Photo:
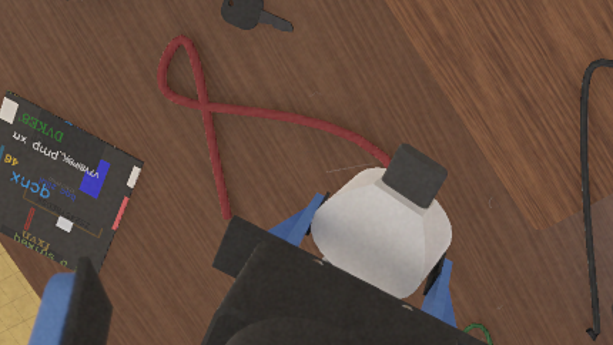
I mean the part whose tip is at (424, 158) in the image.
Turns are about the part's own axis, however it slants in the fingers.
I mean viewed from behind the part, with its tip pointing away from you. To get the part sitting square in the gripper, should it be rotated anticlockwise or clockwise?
Clockwise
